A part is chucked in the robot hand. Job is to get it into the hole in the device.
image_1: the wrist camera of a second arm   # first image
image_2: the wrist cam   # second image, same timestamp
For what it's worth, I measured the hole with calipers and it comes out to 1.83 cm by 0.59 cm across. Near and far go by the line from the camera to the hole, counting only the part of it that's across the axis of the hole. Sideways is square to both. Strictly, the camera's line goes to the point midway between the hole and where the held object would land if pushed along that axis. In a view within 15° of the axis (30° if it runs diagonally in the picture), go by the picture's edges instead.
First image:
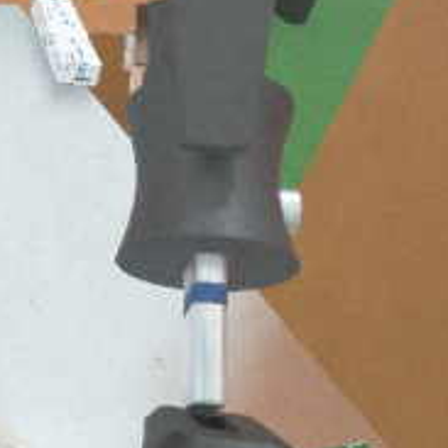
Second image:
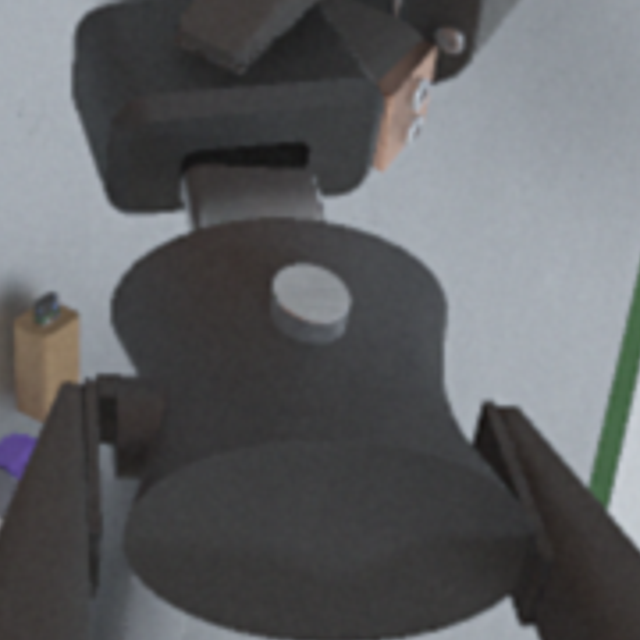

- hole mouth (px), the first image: (213, 421)
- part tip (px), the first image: (202, 408)
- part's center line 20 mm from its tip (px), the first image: (204, 284)
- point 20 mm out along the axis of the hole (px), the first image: (218, 293)
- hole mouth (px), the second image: (245, 162)
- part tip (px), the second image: (248, 182)
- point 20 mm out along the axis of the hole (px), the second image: (301, 272)
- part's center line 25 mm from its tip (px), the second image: (279, 329)
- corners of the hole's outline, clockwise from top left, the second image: (181, 151), (312, 139), (307, 173), (178, 185)
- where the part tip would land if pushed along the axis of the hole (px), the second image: (243, 173)
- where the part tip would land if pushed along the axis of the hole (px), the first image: (201, 420)

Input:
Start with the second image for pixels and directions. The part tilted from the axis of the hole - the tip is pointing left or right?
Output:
right

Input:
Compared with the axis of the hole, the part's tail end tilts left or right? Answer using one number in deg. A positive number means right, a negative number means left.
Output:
-10

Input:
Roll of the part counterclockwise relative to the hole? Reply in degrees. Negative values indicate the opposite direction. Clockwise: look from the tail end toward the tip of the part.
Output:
0

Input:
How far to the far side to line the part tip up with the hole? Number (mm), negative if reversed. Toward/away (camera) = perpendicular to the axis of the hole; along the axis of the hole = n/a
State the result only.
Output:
-1.6

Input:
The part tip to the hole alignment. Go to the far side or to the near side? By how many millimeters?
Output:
near side, 1.6 mm
